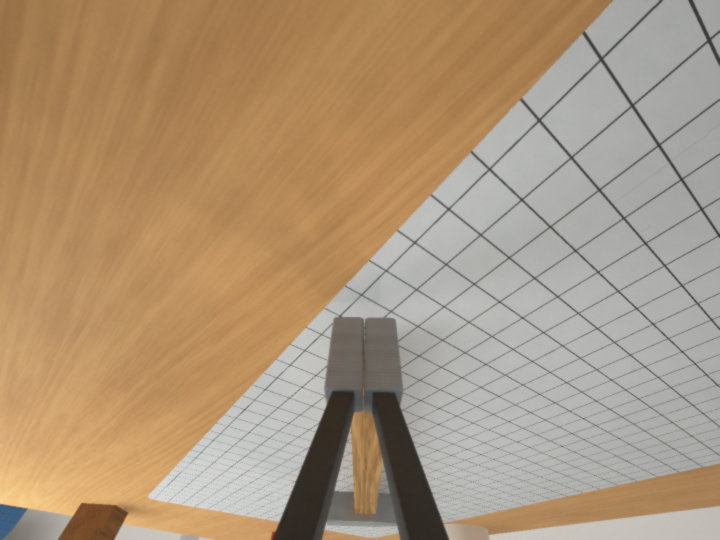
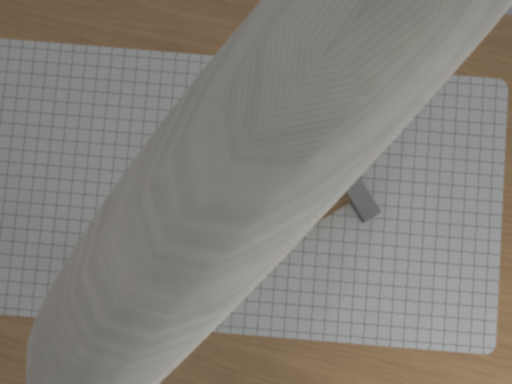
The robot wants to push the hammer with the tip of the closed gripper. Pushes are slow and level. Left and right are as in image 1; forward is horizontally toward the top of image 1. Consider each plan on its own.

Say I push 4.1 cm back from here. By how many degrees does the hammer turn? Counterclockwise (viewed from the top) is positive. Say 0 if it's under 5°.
0

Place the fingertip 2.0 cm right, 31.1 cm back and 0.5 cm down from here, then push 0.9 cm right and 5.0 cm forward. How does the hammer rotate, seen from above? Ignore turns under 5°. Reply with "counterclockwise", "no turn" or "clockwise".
counterclockwise

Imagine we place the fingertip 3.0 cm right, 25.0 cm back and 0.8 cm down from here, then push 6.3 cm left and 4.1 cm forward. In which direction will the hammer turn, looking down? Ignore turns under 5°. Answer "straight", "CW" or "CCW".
CCW
